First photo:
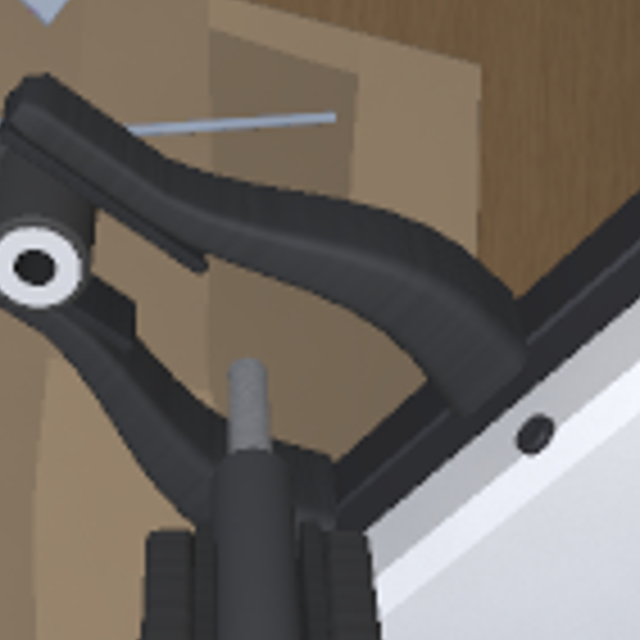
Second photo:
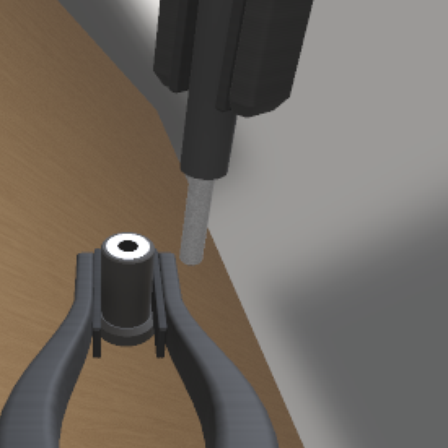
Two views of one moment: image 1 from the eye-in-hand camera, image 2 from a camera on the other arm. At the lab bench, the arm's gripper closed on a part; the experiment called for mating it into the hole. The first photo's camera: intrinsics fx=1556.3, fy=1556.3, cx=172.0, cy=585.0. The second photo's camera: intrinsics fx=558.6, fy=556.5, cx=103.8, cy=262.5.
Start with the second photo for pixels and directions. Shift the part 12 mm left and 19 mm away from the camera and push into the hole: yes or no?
Yes. It's already straight, so go ahead.

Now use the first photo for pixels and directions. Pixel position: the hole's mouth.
[35, 267]

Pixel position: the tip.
[247, 370]

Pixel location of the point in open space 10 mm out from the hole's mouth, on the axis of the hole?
[26, 321]

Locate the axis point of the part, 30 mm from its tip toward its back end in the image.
[255, 564]

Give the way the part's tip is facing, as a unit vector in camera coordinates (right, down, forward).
[0.01, -0.67, 0.74]

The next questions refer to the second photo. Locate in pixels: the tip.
[190, 260]

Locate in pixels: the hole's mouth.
[127, 246]

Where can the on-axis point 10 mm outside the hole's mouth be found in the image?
[129, 206]

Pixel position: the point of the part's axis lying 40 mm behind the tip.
[225, 20]

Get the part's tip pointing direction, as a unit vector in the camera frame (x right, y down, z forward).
[-0.02, 0.80, 0.59]

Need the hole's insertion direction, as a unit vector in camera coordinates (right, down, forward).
[0.00, 0.80, 0.60]

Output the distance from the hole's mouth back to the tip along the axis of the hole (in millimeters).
11 mm

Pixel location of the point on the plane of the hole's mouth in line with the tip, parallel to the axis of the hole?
[184, 308]

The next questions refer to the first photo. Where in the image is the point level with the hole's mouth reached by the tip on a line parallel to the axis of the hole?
[245, 308]

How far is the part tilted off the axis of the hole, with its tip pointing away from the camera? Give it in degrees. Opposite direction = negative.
1
